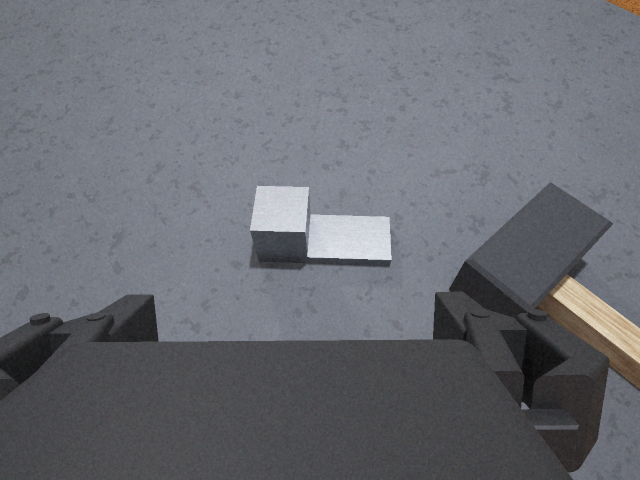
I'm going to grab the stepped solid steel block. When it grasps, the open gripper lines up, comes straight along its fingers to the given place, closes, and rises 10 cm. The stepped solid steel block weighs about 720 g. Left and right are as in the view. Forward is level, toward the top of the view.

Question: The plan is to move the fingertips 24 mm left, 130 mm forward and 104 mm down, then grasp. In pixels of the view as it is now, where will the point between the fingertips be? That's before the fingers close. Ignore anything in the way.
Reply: (276, 197)

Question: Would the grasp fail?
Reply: Yes.

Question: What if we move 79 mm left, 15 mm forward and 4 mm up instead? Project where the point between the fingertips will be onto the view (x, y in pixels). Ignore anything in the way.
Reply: (64, 274)

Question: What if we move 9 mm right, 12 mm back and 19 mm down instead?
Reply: (323, 373)
